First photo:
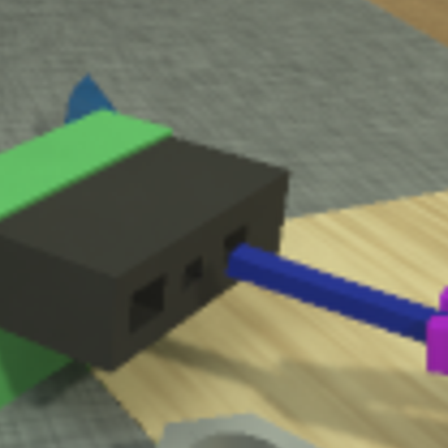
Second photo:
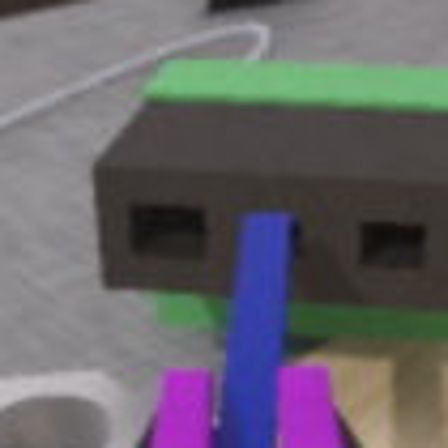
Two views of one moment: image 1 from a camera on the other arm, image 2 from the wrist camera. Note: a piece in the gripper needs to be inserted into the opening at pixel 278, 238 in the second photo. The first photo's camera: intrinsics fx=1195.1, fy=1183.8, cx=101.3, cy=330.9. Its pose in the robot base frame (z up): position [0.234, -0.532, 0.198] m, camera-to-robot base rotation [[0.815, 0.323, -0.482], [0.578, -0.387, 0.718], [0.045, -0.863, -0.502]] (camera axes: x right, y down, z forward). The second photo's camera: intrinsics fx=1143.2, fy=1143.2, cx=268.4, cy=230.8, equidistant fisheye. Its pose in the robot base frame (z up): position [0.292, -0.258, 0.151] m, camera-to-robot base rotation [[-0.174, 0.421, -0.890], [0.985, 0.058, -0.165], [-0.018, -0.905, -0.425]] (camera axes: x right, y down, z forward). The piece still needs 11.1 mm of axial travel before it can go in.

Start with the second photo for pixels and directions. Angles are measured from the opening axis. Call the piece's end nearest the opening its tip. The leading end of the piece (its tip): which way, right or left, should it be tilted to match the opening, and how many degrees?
Right, 8°

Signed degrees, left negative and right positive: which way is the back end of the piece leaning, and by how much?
+8°

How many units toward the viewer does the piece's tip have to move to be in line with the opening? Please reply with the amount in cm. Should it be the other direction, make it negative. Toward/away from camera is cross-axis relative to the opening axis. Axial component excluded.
-0.71

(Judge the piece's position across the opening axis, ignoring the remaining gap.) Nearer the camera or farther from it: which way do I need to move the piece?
Farther from it.

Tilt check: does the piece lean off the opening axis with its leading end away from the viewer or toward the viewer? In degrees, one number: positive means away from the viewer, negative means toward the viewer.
-1
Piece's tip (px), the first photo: (234, 259)
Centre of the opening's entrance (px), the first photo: (193, 273)
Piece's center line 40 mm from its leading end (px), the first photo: (387, 311)
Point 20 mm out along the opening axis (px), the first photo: (261, 297)
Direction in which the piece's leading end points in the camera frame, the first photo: [-0.87, -0.34, 0.35]
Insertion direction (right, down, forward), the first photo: [-0.81, -0.32, 0.48]
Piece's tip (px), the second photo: (268, 227)
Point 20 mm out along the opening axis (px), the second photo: (258, 288)
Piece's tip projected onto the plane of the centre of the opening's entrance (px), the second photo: (278, 202)
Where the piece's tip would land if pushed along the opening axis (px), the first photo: (196, 246)

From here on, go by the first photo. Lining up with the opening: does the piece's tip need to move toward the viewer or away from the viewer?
Away
